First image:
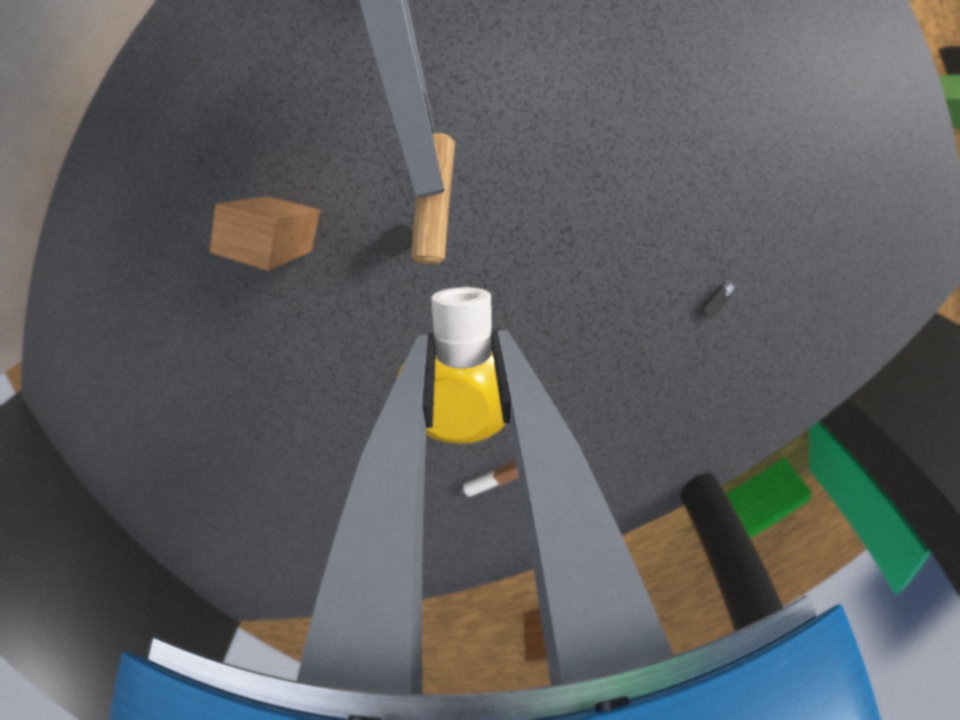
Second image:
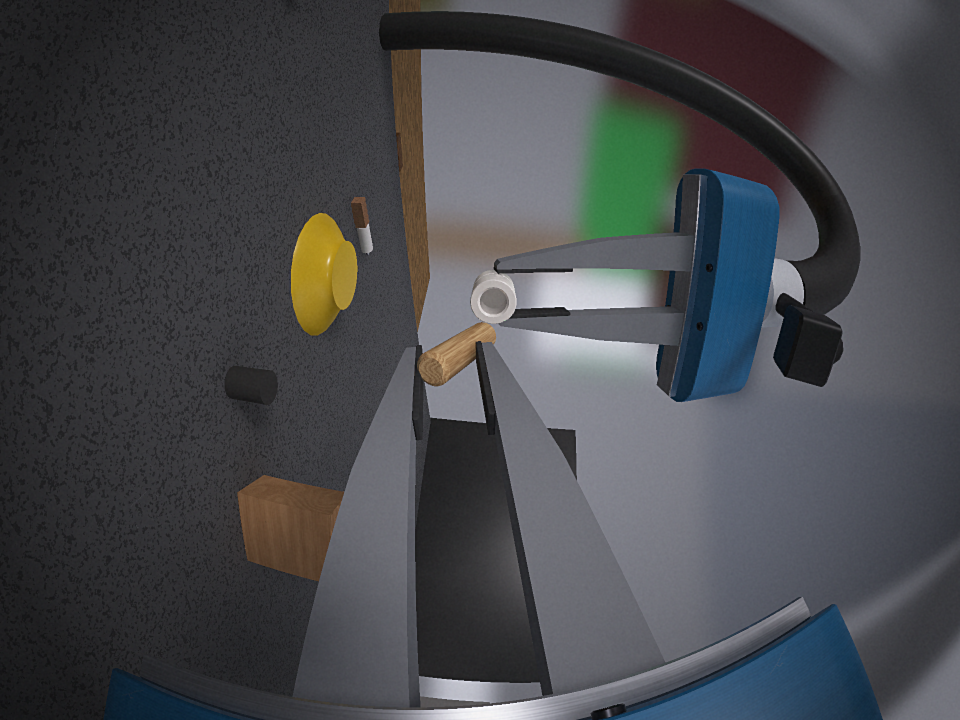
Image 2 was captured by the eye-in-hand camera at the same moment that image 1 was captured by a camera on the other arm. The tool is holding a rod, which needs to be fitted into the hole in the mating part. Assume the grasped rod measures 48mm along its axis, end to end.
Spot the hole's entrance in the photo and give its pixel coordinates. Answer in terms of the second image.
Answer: (493, 302)

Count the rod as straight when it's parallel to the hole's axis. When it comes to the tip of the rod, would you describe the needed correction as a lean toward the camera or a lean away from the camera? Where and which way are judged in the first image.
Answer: Away

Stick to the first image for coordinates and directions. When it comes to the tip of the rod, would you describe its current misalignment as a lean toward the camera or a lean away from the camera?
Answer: Toward

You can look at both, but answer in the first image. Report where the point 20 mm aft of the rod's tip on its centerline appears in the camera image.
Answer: (432, 207)

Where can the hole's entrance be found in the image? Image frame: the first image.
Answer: (460, 295)

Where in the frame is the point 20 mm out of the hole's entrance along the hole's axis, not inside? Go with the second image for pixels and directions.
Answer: (493, 316)

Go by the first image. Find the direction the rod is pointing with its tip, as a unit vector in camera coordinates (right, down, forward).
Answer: [-0.07, 0.99, 0.12]

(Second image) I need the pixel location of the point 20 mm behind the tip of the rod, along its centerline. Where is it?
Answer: (465, 347)

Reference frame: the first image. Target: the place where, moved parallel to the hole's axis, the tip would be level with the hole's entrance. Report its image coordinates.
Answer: (429, 293)

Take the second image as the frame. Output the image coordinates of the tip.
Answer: (484, 335)

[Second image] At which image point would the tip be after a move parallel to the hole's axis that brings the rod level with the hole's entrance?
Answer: (485, 325)

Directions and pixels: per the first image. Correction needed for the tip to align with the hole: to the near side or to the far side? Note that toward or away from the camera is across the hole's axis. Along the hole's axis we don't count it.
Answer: near side

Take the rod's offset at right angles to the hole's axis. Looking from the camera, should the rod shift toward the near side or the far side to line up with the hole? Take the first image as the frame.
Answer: Near side

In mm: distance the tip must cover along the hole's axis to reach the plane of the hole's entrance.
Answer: 12 mm

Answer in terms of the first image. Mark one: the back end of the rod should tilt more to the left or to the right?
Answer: left

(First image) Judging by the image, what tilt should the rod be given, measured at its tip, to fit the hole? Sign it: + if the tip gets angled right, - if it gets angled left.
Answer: 8°

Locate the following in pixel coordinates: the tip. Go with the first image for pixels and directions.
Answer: (427, 262)

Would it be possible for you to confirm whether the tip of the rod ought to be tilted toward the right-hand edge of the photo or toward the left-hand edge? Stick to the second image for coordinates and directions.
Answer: It ought to be tilted toward the left-hand edge.
